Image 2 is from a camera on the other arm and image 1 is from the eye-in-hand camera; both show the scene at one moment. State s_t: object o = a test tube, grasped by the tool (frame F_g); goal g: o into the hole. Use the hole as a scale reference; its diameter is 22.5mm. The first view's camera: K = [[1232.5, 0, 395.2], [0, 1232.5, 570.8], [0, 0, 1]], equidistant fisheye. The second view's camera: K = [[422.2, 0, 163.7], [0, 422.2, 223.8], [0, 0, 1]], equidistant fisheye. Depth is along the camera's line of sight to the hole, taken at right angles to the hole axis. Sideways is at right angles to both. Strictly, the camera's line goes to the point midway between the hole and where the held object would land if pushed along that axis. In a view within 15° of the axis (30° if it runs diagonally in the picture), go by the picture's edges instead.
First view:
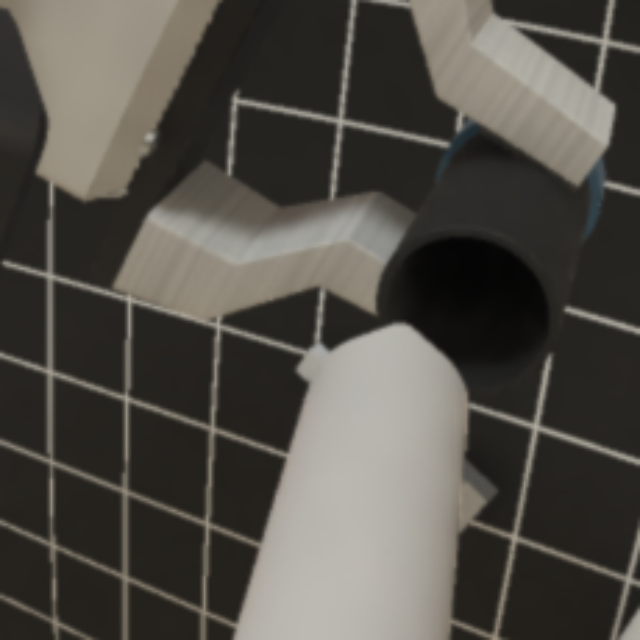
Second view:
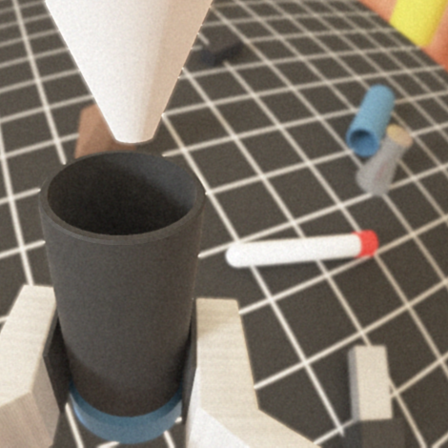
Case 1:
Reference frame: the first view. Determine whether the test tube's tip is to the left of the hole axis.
Yes
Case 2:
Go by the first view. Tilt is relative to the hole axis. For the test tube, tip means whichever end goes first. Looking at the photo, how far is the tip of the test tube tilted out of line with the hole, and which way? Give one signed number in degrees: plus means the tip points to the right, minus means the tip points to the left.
-7°
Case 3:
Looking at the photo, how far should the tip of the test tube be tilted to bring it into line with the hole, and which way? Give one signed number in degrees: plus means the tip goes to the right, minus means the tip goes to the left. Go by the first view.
7°
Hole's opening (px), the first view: (466, 313)
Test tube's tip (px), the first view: (400, 339)
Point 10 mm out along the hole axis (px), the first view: (453, 346)
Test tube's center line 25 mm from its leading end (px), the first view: (380, 443)
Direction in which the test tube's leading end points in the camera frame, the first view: [0.09, -0.61, 0.79]
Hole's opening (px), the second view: (121, 187)
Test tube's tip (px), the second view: (134, 136)
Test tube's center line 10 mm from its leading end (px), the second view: (131, 55)
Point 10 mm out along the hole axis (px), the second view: (121, 126)
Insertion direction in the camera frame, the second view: [-0.04, 0.79, 0.61]
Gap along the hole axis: 11.6 mm
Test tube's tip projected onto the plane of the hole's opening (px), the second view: (133, 212)
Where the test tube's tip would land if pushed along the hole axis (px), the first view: (419, 302)
